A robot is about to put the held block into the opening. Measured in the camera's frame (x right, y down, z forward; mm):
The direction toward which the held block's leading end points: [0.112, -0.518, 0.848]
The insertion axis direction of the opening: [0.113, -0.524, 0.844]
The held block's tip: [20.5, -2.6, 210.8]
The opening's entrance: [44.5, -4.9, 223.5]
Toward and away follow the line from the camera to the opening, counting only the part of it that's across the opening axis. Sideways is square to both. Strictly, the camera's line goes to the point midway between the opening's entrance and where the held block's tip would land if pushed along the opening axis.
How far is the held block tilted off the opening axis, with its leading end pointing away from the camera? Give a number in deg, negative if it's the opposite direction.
0
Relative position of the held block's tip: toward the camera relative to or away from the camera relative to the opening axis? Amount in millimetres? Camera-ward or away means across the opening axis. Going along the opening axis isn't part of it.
Toward, 7.0 mm
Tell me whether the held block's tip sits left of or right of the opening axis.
Left
